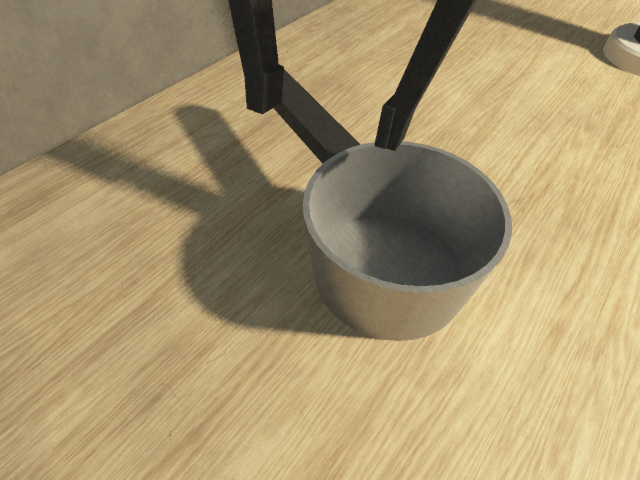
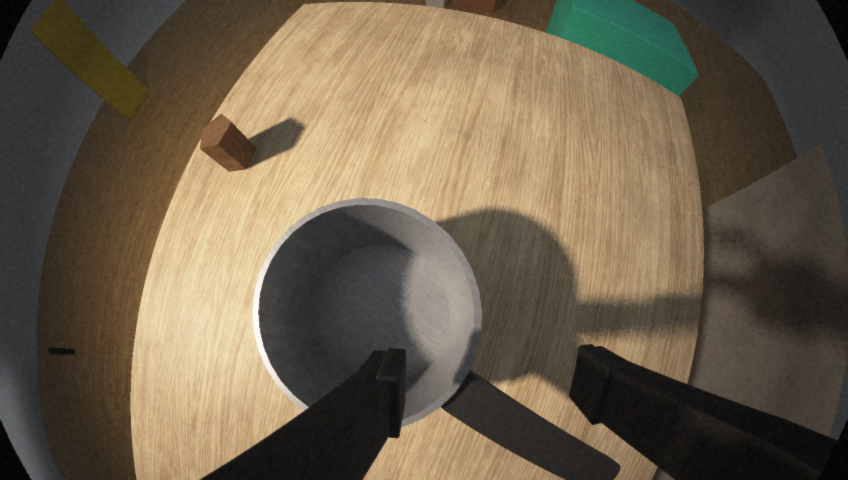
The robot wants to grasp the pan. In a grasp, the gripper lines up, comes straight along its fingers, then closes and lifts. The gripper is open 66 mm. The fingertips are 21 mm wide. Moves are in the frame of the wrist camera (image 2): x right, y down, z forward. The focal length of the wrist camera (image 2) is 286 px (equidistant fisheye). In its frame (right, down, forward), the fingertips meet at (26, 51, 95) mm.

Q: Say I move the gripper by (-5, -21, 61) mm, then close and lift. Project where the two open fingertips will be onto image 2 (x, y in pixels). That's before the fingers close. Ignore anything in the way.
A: (402, 293) and (518, 295)

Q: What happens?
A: It's held firmly, and lifts cleanly.
